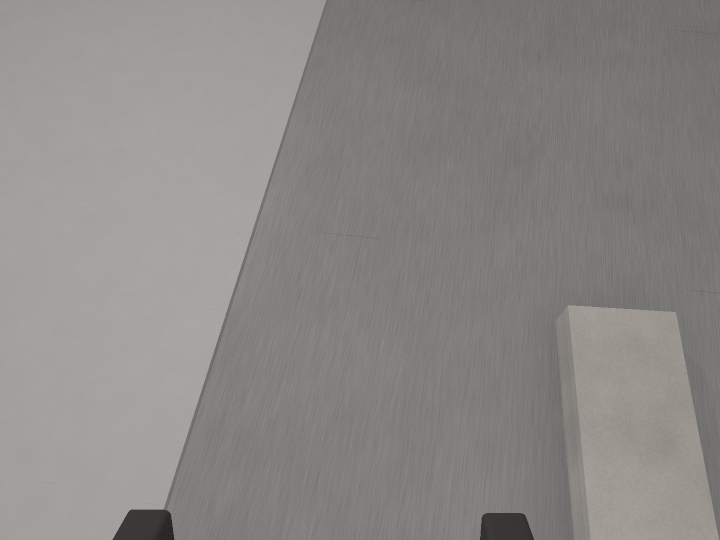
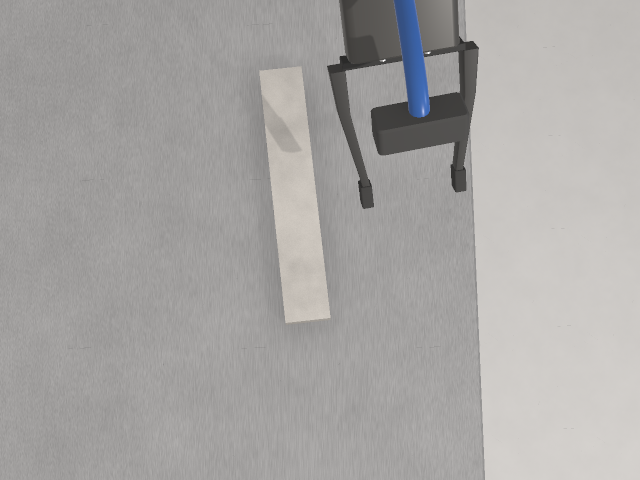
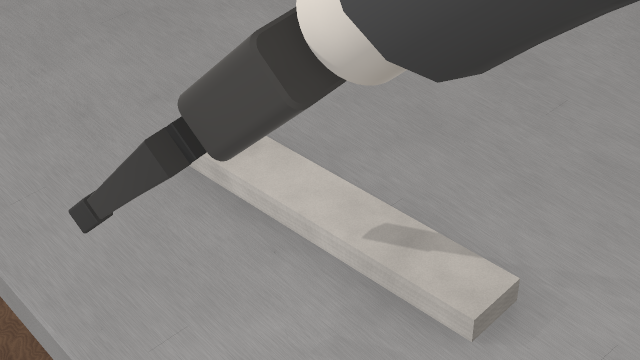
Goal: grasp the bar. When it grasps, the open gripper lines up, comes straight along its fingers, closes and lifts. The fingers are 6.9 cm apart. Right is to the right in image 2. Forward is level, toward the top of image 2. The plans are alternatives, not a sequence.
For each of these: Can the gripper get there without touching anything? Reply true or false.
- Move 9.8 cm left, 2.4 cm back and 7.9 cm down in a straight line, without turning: false
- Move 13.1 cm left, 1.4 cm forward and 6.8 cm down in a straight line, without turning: false
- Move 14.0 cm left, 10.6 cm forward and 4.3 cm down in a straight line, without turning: true
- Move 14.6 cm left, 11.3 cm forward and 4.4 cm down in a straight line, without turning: true
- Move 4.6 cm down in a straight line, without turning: true
